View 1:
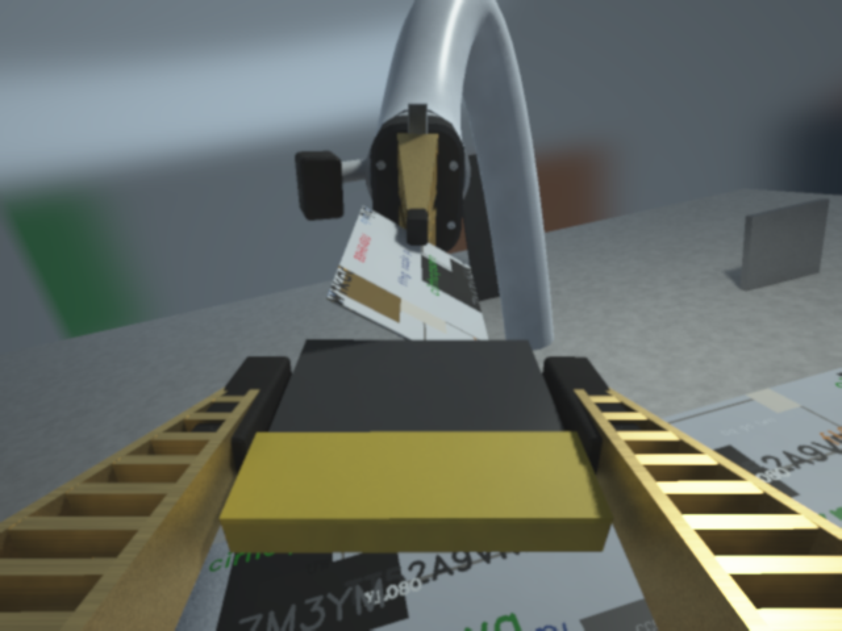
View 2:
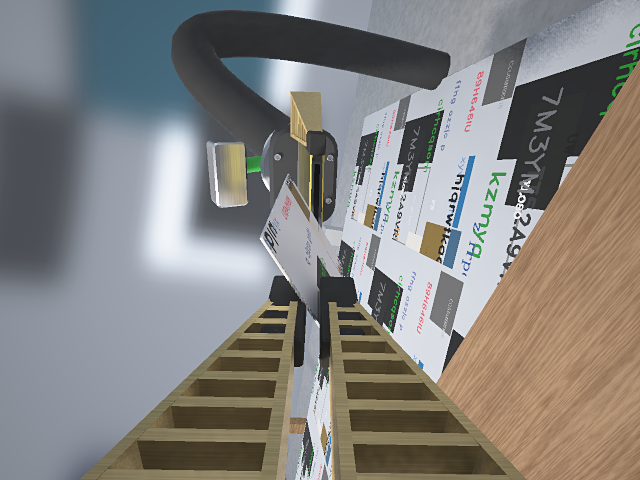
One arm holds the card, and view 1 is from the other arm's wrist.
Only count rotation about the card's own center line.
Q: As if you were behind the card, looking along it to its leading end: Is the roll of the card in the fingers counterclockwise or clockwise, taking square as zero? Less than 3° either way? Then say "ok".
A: counterclockwise

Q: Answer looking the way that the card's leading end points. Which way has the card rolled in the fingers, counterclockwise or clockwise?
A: counterclockwise

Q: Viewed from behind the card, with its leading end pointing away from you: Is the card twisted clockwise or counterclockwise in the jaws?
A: counterclockwise

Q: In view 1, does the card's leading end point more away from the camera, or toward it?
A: toward

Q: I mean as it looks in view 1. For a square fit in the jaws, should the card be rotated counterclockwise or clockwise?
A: counterclockwise
